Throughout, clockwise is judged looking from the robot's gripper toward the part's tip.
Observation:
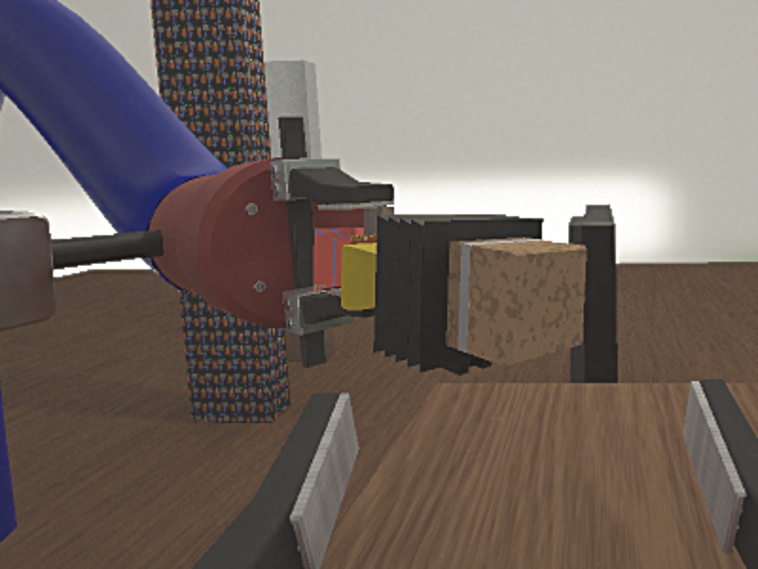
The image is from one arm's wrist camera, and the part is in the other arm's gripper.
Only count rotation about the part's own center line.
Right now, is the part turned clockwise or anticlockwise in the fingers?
Anticlockwise

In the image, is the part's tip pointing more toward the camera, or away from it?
Toward

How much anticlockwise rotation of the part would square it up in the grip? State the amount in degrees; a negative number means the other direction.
-4.9
